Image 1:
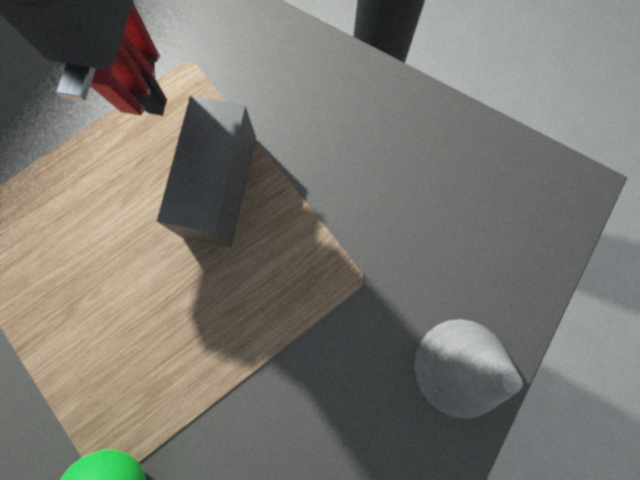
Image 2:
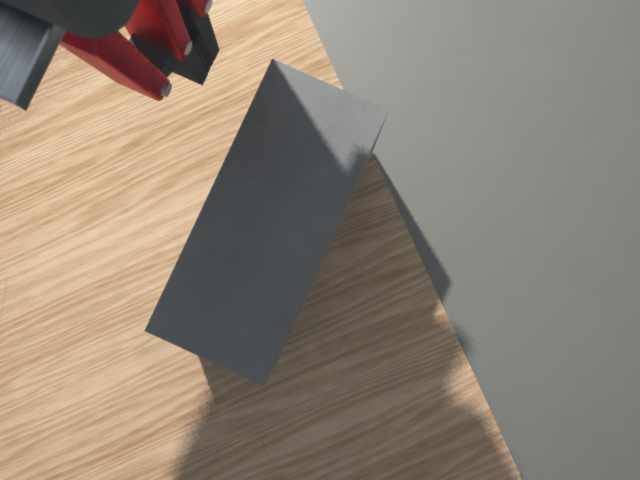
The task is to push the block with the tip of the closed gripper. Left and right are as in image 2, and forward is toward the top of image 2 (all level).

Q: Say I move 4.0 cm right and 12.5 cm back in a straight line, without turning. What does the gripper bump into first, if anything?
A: The block
